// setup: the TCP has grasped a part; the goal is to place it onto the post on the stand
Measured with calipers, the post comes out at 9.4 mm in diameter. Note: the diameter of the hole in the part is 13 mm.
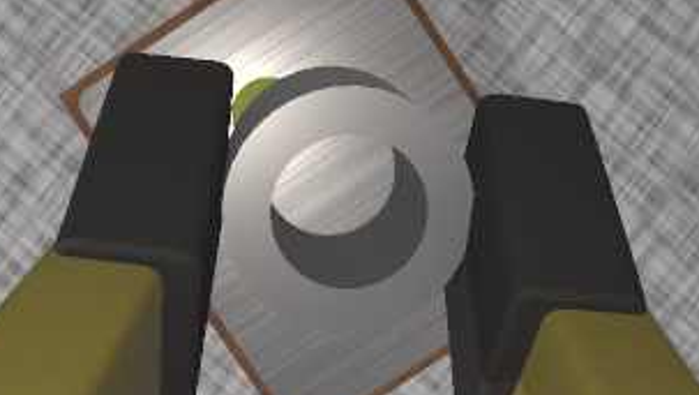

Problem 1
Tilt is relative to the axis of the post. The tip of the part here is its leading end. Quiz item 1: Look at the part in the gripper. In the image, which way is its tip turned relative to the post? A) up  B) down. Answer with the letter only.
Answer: A
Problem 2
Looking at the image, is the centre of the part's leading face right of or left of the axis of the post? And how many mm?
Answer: Right, 6.0 mm
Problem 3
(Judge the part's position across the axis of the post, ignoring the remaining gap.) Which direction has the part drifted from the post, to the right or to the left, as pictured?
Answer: It has drifted to the right.
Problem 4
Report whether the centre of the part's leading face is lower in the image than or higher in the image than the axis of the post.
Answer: Lower
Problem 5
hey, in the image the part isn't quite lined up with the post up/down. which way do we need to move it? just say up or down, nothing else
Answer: up
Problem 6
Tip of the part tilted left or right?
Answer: Left
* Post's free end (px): [268, 114]
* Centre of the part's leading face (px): [329, 171]
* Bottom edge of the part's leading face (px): [327, 272]
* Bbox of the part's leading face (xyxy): [224, 65, 433, 272]
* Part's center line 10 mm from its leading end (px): [340, 193]
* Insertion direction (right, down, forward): [0.01, -0.06, 1.00]
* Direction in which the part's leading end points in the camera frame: [-0.03, -0.18, 0.98]
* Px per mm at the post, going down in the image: 8.0
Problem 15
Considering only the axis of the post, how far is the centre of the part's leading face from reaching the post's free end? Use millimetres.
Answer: Unclear from nearly end-on: probably 18 to 32 mm. A side view would settle it.
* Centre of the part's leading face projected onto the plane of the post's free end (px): [316, 156]
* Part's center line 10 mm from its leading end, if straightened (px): [336, 178]
